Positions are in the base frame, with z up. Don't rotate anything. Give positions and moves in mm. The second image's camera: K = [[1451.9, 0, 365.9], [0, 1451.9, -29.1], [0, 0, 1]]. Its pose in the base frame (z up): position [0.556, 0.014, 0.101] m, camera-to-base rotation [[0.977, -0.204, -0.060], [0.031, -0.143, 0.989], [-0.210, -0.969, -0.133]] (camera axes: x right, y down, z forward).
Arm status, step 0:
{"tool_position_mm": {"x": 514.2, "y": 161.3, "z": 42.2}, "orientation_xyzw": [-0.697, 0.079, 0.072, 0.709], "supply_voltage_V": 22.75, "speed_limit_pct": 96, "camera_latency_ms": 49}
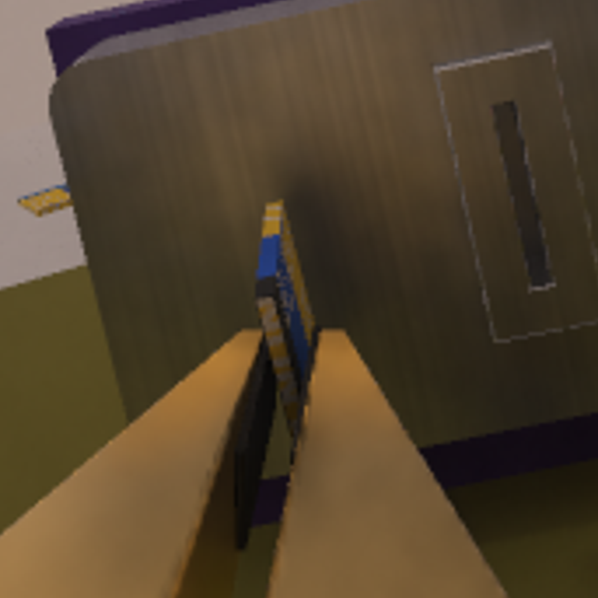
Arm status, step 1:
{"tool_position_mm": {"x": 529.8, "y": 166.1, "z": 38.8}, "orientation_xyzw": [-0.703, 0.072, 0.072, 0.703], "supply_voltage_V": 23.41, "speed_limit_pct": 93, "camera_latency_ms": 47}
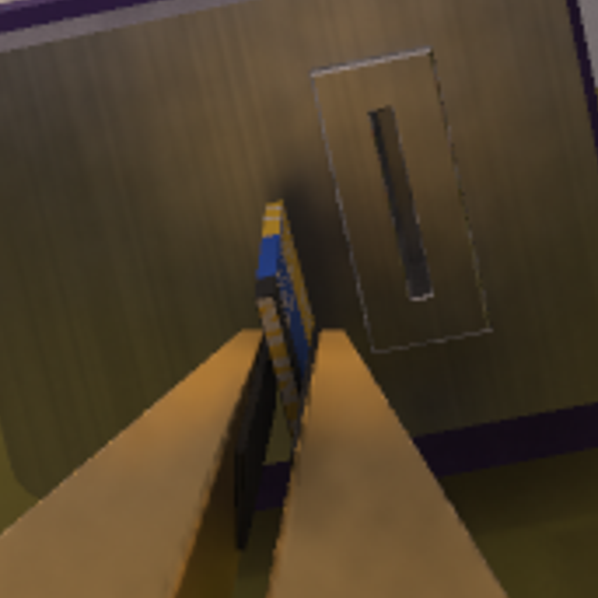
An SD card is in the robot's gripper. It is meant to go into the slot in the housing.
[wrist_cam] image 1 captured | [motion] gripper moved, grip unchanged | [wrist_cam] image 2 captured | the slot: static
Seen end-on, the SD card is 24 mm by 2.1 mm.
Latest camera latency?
47 ms
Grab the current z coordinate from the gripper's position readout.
38.8
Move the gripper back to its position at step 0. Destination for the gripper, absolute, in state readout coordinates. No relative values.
{"x": 514.2, "y": 161.3, "z": 42.2}
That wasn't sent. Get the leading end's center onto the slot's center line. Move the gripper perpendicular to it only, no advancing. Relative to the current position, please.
{"x": 15.2, "y": 0.0, "z": 8.3}
